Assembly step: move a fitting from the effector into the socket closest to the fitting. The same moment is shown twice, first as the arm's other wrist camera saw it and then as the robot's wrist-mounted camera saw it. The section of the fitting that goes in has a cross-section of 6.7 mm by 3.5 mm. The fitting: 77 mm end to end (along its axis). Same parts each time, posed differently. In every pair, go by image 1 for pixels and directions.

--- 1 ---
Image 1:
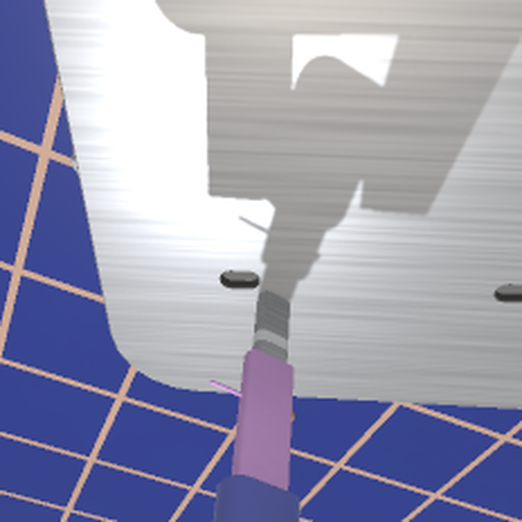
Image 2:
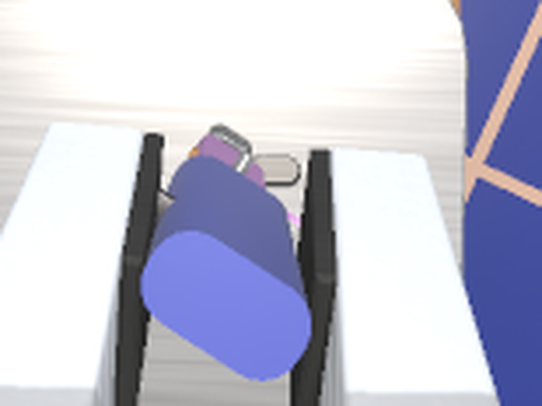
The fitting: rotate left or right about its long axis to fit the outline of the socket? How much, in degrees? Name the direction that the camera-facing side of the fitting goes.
30.3 deg left
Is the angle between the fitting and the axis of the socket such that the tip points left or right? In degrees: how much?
0.1 deg right
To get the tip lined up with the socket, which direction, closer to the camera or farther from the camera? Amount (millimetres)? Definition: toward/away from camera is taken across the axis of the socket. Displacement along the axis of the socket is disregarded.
3.4 mm closer
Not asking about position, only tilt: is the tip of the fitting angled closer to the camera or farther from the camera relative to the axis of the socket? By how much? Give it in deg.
0.2 deg closer
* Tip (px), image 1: [274, 300]
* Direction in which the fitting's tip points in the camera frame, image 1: [0.07, -0.75, 0.66]

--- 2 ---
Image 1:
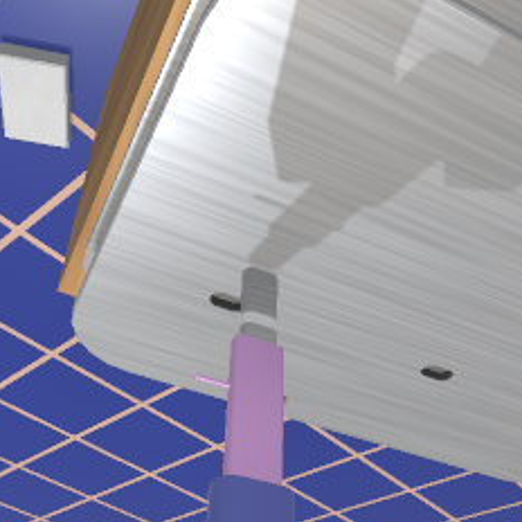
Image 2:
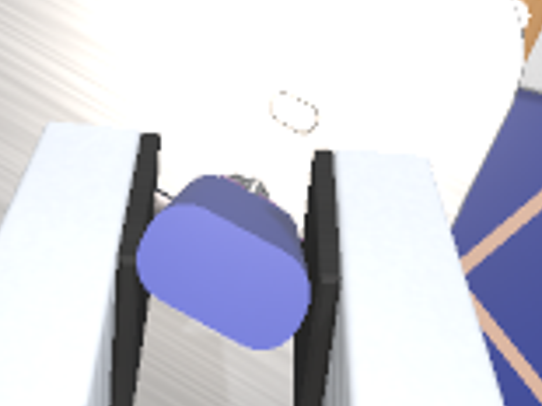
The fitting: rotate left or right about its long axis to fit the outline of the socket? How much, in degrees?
1.5 deg right
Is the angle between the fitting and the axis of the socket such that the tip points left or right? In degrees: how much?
0.1 deg left
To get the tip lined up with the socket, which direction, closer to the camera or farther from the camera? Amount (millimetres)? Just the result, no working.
11.4 mm farther
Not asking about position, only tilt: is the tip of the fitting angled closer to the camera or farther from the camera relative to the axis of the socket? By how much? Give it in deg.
0.3 deg farther
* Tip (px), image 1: [260, 275]
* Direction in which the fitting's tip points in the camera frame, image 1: [0.04, -0.82, 0.57]

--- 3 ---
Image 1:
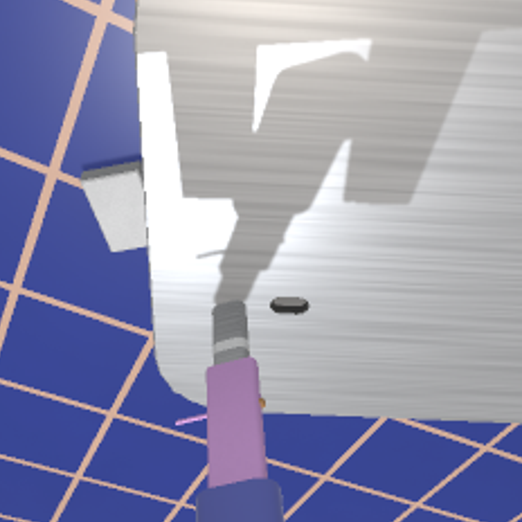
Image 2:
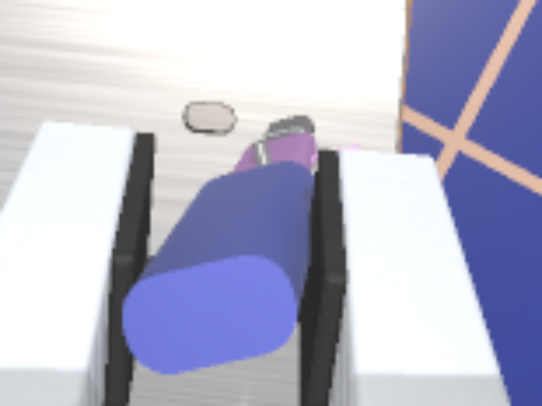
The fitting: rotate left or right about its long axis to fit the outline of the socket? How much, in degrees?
19.7 deg right
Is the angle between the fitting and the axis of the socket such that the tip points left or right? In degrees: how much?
3.9 deg left
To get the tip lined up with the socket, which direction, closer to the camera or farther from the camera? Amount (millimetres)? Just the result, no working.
0.8 mm farther
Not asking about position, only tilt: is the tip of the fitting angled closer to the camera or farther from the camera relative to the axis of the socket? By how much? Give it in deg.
1.2 deg farther
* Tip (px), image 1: [229, 308]
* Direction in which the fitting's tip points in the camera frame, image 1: [-0.05, -0.73, 0.69]

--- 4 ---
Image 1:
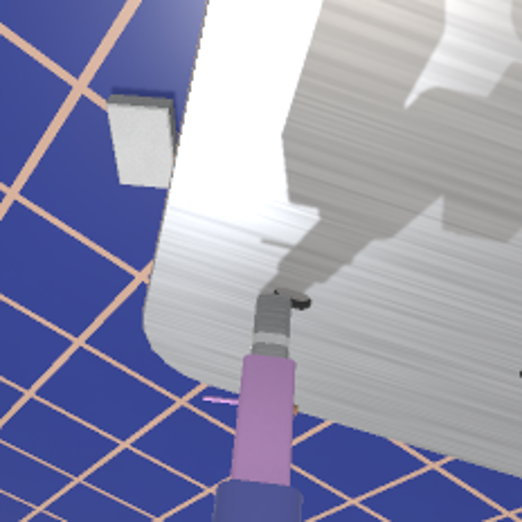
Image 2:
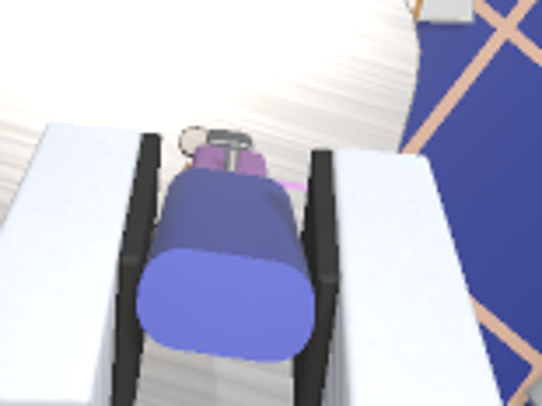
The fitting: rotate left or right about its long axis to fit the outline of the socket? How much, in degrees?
8.9 deg right
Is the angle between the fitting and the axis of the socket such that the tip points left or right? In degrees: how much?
5.2 deg left
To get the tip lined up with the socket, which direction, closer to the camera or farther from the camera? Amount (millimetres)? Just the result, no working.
0.9 mm closer
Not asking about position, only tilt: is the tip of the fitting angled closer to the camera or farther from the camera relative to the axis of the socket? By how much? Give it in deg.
2.2 deg farther
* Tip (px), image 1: [274, 300]
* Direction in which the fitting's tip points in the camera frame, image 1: [0.07, -0.75, 0.66]
